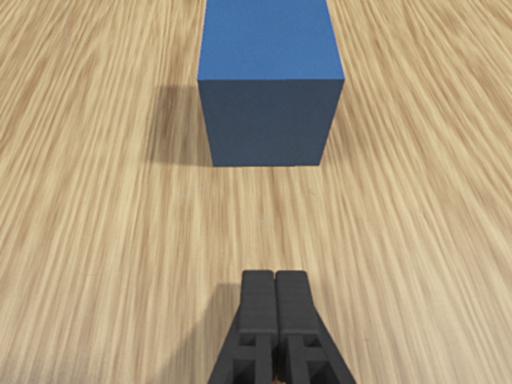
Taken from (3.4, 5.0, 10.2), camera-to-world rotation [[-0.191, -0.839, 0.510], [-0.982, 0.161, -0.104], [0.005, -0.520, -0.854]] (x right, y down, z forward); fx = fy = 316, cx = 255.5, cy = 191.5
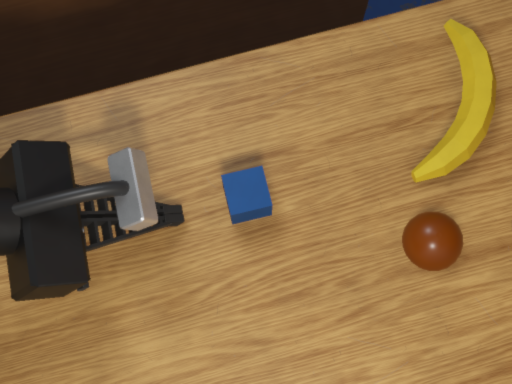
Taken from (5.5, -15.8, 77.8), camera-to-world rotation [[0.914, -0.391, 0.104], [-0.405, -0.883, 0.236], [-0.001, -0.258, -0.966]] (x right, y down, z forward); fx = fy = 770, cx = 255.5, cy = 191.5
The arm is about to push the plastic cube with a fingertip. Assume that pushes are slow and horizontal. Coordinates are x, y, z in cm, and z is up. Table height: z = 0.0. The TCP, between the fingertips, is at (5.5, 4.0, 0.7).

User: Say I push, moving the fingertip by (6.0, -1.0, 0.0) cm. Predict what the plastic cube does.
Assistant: It slides along with almost no turn.

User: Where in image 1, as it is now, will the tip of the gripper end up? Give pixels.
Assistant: (265, 135)

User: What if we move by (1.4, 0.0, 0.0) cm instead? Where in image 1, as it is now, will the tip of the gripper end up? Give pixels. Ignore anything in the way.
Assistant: (263, 247)

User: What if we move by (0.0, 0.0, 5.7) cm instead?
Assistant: (294, 193)
